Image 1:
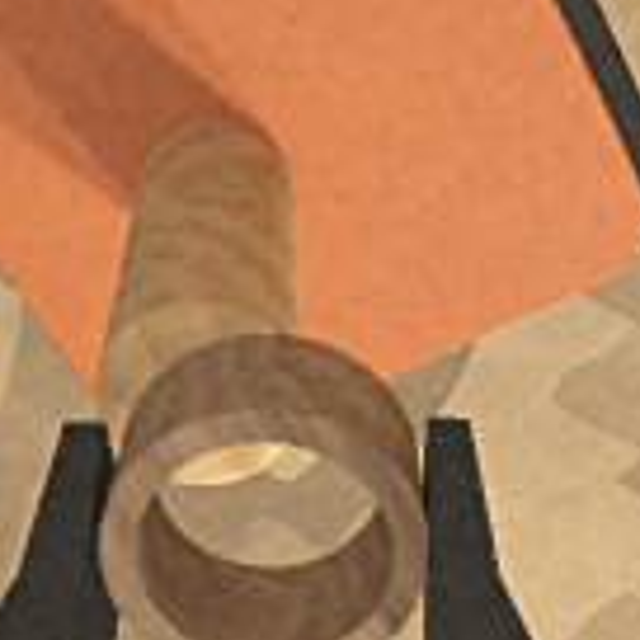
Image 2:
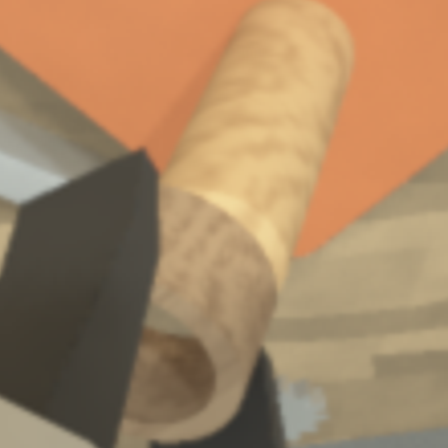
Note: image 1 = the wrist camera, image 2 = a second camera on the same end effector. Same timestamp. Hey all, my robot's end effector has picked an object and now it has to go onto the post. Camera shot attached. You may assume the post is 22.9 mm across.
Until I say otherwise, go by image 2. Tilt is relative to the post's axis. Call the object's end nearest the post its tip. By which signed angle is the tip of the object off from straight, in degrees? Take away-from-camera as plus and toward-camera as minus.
-3°

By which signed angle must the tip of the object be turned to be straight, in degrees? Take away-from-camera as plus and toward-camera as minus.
+3°

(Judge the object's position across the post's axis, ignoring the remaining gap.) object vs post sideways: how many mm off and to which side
4.5 mm, left

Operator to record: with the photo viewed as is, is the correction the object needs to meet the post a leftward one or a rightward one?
Rightward

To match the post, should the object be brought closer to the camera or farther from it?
Farther
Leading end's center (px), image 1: [269, 468]
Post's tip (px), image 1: [198, 406]
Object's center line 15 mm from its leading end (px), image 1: [264, 548]
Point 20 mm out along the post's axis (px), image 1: [188, 509]
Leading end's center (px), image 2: [167, 271]
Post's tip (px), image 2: [206, 262]
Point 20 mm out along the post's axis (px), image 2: [166, 358]
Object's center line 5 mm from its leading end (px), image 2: [154, 297]
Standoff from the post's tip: 11.4 mm
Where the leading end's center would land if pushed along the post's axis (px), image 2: [190, 219]
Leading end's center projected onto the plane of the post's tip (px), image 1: [269, 412]
